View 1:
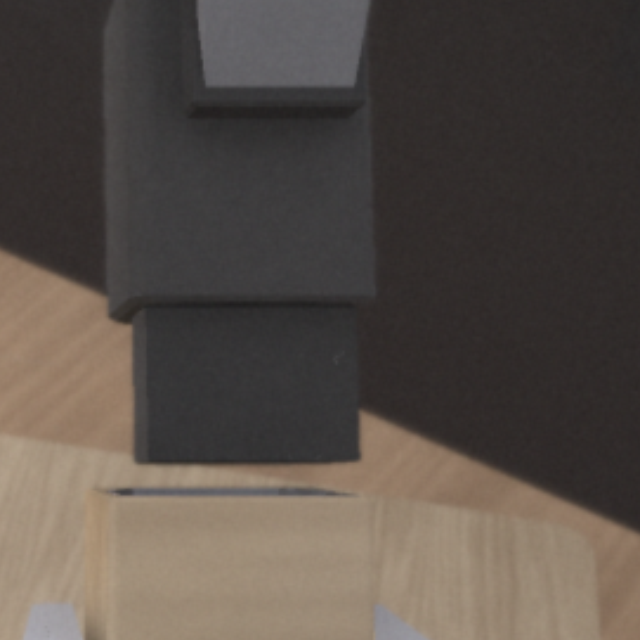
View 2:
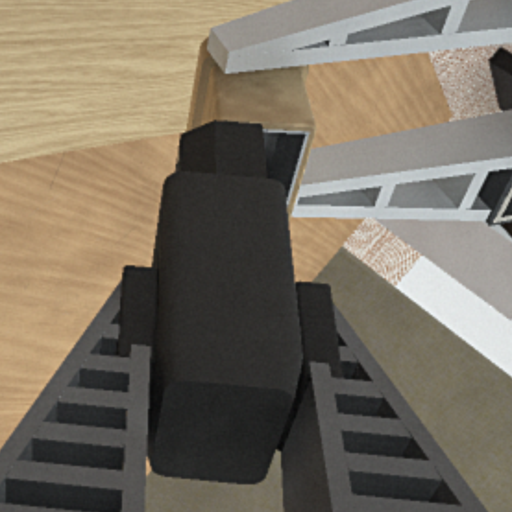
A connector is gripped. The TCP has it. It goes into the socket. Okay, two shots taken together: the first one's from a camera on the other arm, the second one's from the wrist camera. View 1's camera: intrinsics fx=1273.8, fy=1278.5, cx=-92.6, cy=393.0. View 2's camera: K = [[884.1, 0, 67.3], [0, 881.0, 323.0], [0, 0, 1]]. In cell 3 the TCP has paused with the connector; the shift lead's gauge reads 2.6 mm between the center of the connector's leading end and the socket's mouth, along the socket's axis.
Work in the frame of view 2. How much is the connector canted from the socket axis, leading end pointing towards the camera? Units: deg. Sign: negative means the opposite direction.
-1

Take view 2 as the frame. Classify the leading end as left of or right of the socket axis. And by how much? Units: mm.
7.0 mm left

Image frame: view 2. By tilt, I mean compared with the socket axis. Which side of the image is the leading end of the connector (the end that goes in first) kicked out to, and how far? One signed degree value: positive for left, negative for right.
-4°

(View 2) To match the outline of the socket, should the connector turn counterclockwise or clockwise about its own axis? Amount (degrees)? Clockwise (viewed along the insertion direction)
0 degrees

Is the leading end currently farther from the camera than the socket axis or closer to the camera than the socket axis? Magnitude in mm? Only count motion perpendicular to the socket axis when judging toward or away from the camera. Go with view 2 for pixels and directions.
6.2 mm closer

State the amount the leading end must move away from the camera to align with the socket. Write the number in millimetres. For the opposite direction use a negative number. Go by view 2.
6.2
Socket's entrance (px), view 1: [221, 492]
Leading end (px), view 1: [237, 463]
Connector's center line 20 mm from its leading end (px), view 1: [233, 283]
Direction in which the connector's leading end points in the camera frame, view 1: [0.00, 1.00, -0.08]
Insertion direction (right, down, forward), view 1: [0.00, 1.00, -0.02]
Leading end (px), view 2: [212, 172]
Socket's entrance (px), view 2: [254, 183]
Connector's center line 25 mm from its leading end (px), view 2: [214, 270]
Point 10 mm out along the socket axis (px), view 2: [260, 219]
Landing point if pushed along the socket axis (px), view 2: [211, 163]
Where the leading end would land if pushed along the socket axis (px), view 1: [237, 487]

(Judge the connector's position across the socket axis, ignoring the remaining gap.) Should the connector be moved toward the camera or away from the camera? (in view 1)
toward the camera
